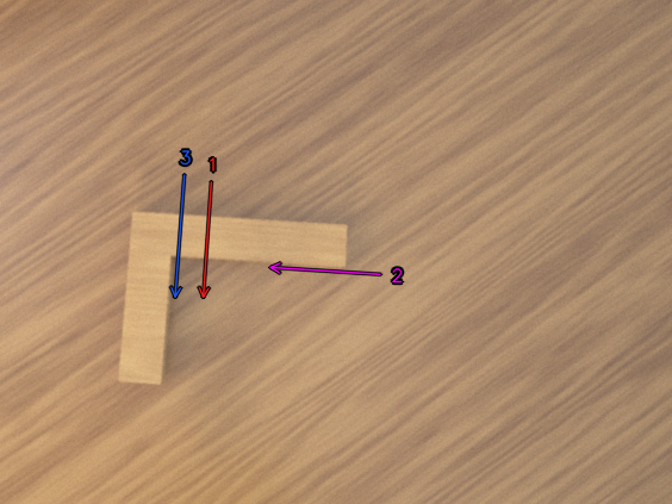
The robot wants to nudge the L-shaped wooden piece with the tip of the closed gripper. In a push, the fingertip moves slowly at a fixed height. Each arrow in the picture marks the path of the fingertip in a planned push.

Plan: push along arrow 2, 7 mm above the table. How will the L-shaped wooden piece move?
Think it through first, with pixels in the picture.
The push goes from (380, 274) to (270, 267).
In the picture, it goes mostly left.
The center of mass is at (205, 267).
The push's line passes through the center of mass.
Pushing left, through the center of mass, slides it with almost no turn.
Answer: It slides along with almost no turn.
